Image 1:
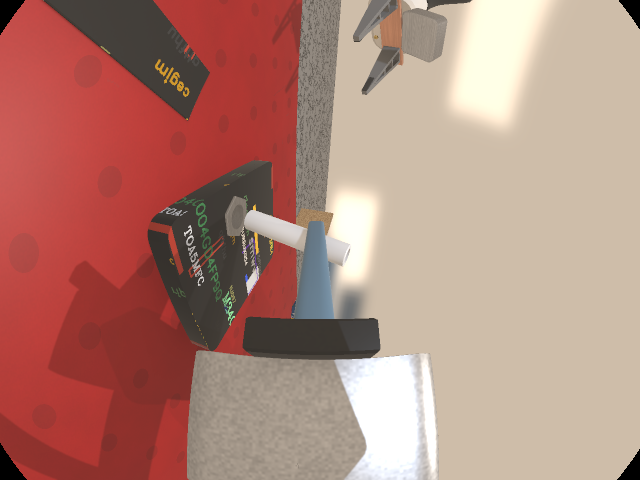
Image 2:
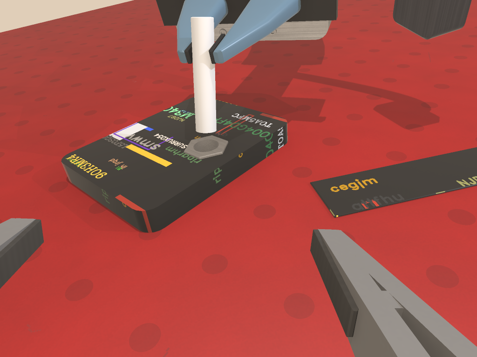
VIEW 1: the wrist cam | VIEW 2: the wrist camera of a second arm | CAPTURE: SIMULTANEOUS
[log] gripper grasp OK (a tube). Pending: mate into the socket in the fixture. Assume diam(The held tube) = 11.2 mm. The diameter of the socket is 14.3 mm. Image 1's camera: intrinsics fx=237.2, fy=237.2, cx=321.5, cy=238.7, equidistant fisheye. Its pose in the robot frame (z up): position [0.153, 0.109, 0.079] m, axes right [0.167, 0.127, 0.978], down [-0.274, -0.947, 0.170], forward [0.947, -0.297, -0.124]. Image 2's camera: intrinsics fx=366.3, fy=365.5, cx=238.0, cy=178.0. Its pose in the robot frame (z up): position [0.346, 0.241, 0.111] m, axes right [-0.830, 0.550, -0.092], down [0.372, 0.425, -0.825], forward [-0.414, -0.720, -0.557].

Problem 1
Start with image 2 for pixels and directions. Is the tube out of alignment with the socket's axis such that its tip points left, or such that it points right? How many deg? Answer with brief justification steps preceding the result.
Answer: Tip at x=206, y=130
50 mm back along its center line: x=202, y=31
If it were straight, that would be at x=191, y=34
The difference has a component of 12.3 px right
At about 2.08 px/mm, that's 12.3 / 2.08 = 5.9 mm
Its rear end leans asin(5.9 / 50) = 7° that way, so its tip points left
So: left, 7°
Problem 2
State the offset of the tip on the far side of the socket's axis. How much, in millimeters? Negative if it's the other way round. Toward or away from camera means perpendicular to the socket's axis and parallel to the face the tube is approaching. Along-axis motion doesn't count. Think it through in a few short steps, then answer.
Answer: Image 2: tip at x=206, y=130, socket at x=206, y=145
Image 1: tip at x=250, y=219, socket at x=237, y=216
Let g be the gap along the axis, d the offset away from image 2's camera, and s the offset to the right in image 2
s ≈ 1.4 mm
In image 2 it looks 8.1 mm out along the axis: 0.88 g + 0.47 d = 8.1
In image 1 it looks 0.3 mm across the axis (down is positive): 0.99 d - 0.17 s = 0.3
Solving: g = 8.9 mm, d = 0.5 mm
So: 0.5
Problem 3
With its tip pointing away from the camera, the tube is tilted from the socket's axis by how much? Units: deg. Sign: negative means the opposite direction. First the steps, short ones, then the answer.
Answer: If it were straight, the tube would be seen about 64° from end-on
It's seen about 75° from end-on
Its rear end leans 75 - 64 = 11° farther from the camera, so its tip points closer to the camera
So: -11
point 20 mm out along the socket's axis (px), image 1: x=269, y=222
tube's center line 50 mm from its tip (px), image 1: x=334, y=251
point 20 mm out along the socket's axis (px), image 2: x=200, y=112
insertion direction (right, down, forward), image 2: [0.09, 0.83, 0.56]
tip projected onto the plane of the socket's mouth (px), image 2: x=208, y=144
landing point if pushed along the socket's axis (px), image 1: x=236, y=217
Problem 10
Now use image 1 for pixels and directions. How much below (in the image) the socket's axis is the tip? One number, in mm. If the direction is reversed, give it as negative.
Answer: 0.4
